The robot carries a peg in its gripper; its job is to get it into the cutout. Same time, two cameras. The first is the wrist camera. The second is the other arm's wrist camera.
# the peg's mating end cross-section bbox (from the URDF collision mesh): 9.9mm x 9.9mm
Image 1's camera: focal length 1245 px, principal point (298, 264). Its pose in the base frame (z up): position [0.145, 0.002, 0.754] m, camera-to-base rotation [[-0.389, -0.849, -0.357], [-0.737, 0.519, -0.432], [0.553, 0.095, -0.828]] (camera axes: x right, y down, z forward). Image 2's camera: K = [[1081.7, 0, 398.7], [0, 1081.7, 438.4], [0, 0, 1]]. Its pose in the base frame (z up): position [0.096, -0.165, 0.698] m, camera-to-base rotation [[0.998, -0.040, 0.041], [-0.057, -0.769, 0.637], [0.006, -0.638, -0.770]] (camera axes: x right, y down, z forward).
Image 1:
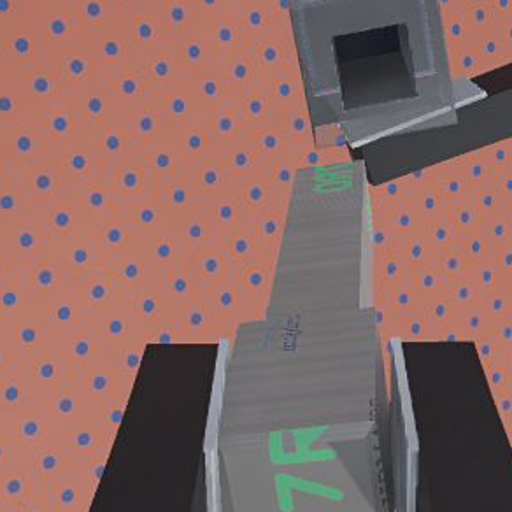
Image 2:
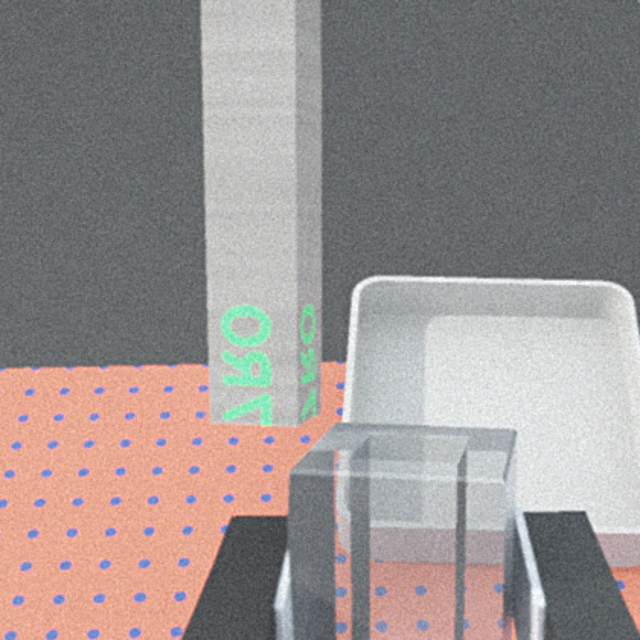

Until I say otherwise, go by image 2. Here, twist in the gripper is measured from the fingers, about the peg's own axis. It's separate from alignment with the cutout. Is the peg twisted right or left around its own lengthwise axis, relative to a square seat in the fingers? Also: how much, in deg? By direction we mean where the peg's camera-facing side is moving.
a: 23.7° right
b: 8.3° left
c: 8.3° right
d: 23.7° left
c
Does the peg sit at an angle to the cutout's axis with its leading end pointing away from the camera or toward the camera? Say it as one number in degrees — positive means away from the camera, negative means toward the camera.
-3.1
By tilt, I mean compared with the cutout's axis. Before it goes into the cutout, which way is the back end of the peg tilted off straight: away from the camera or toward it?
The back end is tilted 3.1° away from the camera.
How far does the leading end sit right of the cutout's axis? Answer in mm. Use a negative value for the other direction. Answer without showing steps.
-15.2
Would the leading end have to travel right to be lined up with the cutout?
yes
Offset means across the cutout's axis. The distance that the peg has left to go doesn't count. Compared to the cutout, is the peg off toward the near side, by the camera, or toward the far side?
Toward the far side, 12.4 mm.
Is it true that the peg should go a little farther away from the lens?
No
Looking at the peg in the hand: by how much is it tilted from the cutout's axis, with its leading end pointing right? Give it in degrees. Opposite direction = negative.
-0.7
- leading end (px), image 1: (335, 196)
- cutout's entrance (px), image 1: (374, 66)
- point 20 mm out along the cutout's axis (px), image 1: (382, 100)
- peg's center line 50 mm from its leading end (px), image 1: (320, 342)
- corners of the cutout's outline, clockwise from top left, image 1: (330, 37), (405, 22), (417, 96), (344, 110)
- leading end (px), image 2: (267, 417)
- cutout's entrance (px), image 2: (410, 447)
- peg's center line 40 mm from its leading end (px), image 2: (263, 43)
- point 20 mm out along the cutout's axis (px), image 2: (411, 248)
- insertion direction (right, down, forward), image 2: [0.00, 0.97, 0.24]
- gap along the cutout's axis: 0.4 mm
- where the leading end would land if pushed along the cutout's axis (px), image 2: (267, 421)
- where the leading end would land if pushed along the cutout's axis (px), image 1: (334, 195)
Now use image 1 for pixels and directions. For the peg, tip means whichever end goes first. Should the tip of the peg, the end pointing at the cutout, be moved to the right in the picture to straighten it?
No
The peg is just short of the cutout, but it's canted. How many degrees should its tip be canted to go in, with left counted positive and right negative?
+3.1°
